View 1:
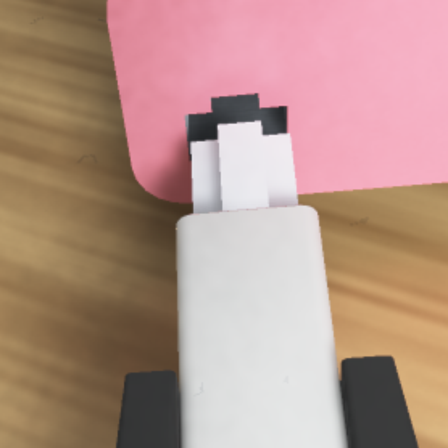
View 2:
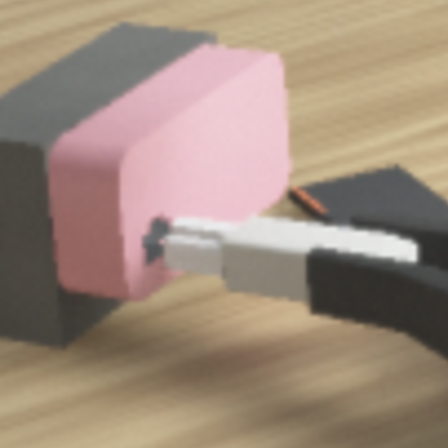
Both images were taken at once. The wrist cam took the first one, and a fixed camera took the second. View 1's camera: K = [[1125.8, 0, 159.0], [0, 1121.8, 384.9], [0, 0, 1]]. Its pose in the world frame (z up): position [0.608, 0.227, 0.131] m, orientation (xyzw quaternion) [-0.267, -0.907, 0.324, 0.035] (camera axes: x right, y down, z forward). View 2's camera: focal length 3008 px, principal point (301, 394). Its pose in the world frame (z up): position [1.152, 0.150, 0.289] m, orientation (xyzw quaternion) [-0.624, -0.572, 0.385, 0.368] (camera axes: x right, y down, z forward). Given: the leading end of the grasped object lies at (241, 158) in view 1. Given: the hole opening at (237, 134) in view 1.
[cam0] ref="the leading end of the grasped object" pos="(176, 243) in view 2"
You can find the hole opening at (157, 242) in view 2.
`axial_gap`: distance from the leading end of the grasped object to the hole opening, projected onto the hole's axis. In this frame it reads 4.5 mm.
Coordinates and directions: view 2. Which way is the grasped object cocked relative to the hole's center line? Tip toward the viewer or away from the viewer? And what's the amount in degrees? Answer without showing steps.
0°
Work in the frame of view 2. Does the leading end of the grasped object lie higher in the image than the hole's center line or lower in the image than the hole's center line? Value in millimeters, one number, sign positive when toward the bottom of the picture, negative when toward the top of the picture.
-0.2
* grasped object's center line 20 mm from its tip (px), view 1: (250, 280)
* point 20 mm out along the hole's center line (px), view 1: (245, 251)
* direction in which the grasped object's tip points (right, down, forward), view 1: [0.00, -0.79, 0.61]
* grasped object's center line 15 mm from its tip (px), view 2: (237, 252)
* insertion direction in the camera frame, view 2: [-0.88, -0.15, 0.44]
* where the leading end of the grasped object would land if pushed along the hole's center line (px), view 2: (158, 241)
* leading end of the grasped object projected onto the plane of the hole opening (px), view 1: (239, 133)
